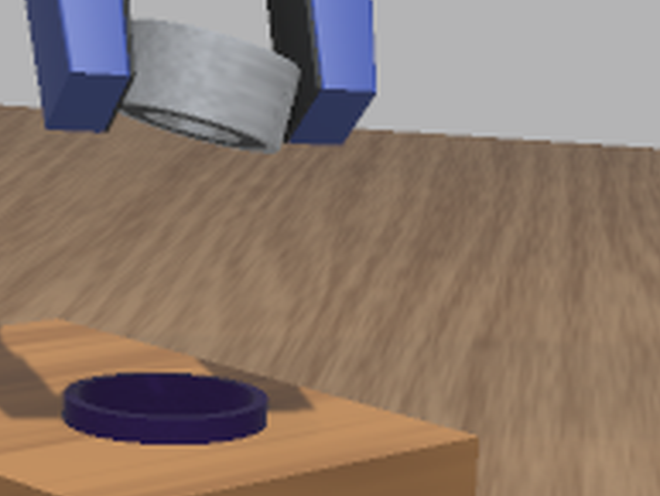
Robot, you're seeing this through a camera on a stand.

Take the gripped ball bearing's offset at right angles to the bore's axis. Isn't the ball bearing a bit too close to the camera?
Yes
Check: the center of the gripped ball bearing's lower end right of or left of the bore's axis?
Right
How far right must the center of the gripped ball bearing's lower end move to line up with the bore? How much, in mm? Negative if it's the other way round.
-2.1
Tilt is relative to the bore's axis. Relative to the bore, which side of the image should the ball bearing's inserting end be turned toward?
Right
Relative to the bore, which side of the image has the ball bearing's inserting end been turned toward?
Left
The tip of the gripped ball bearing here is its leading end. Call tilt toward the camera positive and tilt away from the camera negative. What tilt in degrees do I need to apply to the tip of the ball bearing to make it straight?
-15°
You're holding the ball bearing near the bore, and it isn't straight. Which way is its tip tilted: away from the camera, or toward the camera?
toward
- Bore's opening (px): [166, 394]
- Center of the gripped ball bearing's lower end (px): [193, 127]
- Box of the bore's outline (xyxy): [76, 374, 255, 416]
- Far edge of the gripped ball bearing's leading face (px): [187, 137]
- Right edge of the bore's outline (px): [255, 397]
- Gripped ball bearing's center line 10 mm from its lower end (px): [214, 49]
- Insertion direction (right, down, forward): [-0.06, 0.98, 0.18]
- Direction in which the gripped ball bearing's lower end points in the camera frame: [-0.25, 0.96, -0.11]
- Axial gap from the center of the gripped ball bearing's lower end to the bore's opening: 34.9 mm
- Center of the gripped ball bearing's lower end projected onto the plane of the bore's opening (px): [182, 405]
